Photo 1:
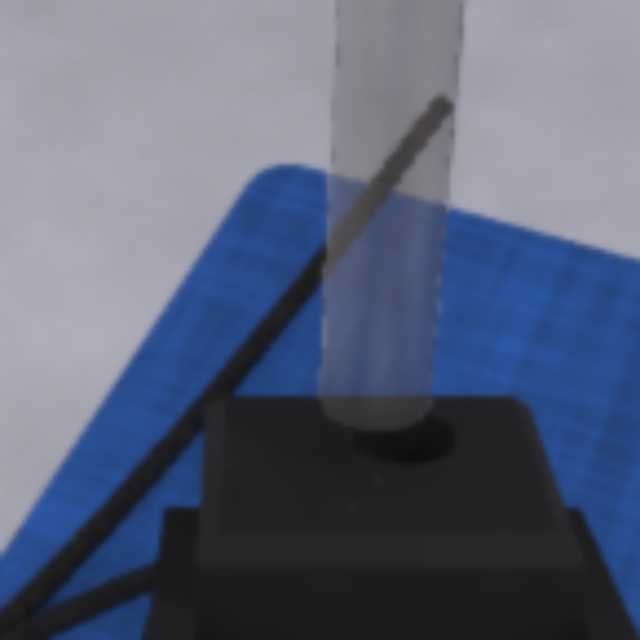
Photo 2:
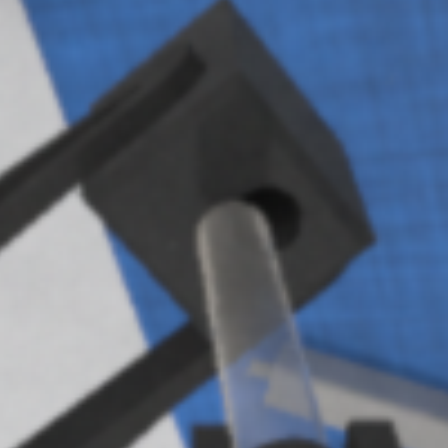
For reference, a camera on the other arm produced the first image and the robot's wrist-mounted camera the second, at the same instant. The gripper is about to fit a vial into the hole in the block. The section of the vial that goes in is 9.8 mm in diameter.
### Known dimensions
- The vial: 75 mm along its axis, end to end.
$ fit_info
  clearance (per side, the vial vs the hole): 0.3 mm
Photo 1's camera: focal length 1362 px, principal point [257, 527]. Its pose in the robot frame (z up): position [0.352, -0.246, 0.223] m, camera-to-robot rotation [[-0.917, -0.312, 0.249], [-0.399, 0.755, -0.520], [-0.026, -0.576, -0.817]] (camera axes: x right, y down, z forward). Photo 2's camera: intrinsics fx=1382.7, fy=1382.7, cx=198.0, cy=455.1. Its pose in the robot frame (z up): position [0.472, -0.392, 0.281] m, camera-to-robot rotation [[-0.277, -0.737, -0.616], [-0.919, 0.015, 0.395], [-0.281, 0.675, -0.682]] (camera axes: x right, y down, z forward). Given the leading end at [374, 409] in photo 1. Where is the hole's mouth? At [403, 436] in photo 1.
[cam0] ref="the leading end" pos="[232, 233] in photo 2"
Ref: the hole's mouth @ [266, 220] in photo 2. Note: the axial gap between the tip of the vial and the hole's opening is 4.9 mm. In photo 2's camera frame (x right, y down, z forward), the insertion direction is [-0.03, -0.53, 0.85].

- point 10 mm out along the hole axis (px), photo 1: [410, 338]
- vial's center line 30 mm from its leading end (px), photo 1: [397, 61]
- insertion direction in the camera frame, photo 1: [0.00, 0.84, 0.54]
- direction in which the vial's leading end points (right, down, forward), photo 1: [-0.02, 0.86, 0.51]
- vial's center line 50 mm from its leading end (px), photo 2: [271, 410]
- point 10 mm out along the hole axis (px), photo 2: [271, 248]
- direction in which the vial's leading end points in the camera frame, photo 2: [-0.06, -0.52, 0.85]
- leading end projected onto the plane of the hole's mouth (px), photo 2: [230, 219]
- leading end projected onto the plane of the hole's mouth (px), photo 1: [371, 456]

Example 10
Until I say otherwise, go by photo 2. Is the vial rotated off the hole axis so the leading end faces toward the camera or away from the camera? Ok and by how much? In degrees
0 deg

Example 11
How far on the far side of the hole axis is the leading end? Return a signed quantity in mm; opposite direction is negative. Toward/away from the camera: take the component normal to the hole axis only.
-1

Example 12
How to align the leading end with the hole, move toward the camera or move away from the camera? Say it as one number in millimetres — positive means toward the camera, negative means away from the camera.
-1

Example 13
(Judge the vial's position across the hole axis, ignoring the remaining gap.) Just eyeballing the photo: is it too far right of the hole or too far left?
It's too far left.

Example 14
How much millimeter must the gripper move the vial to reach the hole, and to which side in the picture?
5 mm to the right

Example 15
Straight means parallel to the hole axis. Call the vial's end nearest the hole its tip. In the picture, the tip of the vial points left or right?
left

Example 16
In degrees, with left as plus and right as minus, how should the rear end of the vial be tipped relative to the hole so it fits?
+2°
